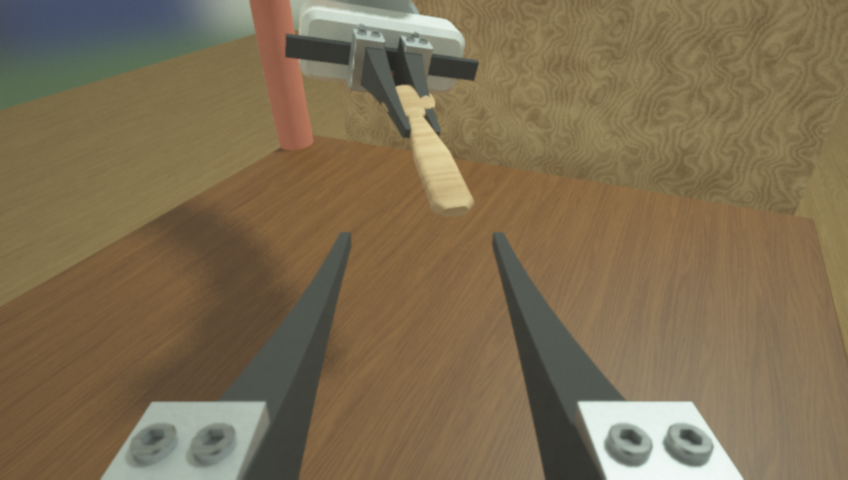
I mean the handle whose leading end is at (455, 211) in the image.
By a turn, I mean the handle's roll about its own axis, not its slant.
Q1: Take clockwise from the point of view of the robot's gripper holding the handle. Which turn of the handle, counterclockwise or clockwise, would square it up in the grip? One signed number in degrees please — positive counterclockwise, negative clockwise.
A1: +13.6
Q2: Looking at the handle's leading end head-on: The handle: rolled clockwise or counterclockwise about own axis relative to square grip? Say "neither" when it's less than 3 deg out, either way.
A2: Counterclockwise
